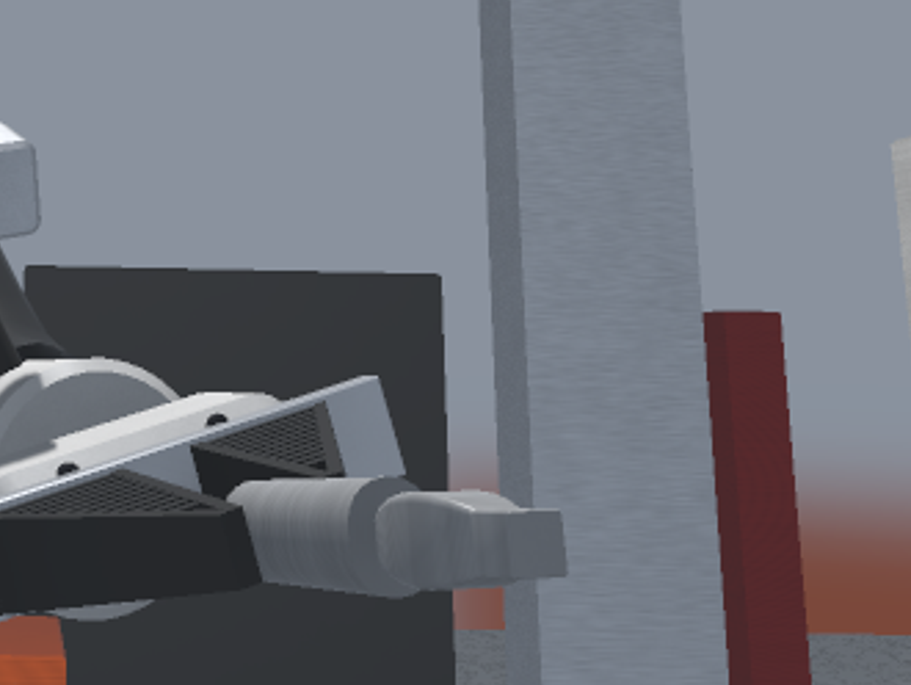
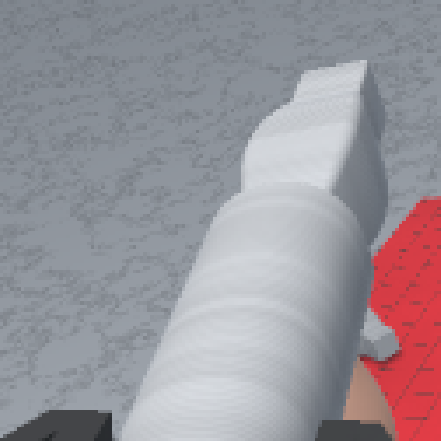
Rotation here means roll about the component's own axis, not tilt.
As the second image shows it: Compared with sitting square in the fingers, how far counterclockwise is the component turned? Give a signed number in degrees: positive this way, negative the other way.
16

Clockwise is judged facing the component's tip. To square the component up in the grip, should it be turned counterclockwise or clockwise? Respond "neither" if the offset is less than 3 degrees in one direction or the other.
counterclockwise

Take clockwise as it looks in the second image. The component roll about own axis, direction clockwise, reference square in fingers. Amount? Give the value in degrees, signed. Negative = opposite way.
-16
